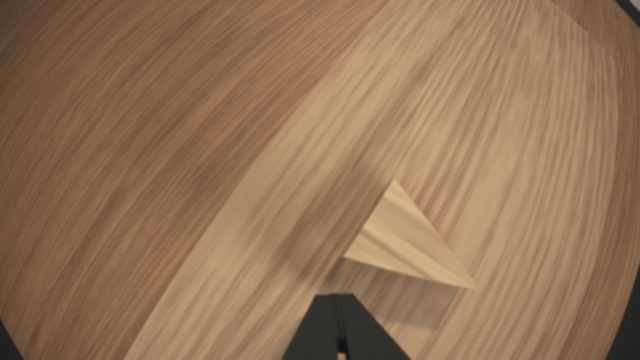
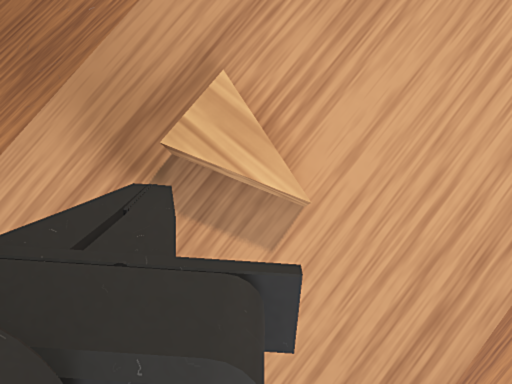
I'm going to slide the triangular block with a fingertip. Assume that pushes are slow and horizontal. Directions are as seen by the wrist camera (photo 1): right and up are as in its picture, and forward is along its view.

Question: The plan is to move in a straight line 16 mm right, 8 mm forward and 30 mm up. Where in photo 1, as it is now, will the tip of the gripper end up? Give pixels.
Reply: (366, 236)

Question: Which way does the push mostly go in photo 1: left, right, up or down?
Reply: up

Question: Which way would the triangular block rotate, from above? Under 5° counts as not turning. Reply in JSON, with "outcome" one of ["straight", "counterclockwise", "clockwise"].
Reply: {"outcome": "clockwise"}
